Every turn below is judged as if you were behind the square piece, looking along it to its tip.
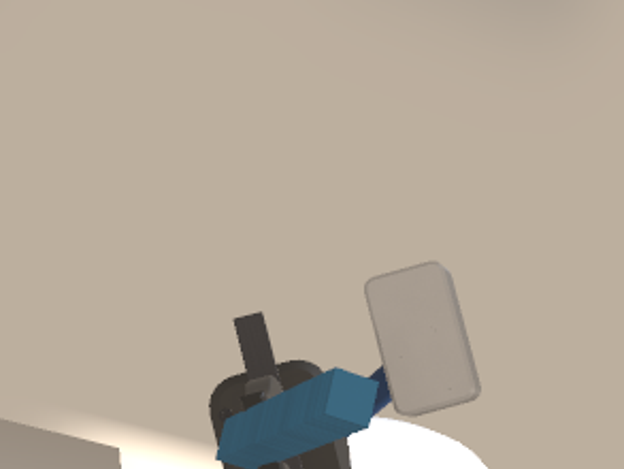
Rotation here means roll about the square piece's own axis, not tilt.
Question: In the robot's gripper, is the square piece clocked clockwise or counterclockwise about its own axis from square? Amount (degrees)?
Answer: 29 degrees counterclockwise

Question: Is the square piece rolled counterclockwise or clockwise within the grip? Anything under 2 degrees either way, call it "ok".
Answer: Counterclockwise
